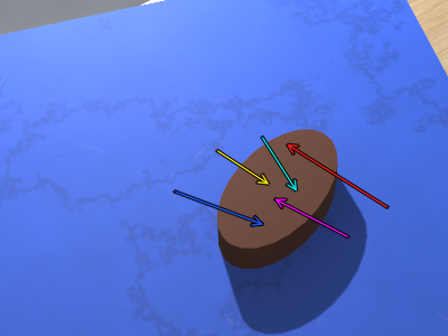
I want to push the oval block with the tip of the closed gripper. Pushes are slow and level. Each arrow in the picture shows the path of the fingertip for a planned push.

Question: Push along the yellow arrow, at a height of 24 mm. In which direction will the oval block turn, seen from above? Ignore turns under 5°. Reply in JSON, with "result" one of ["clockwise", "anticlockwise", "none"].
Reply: {"result": "none"}
